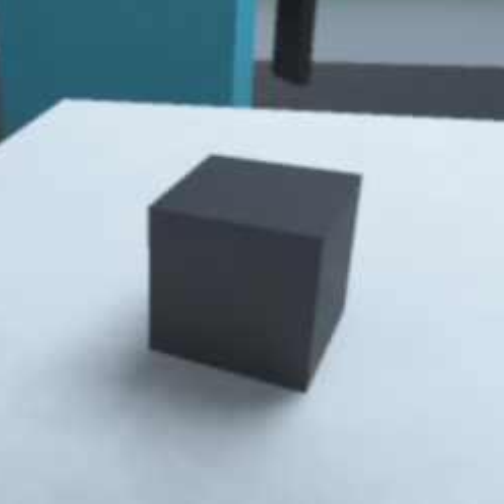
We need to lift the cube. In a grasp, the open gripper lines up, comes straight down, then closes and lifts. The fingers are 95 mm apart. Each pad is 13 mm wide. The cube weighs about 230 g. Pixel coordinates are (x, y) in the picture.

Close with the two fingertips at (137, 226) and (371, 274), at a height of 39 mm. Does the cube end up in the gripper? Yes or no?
Yes
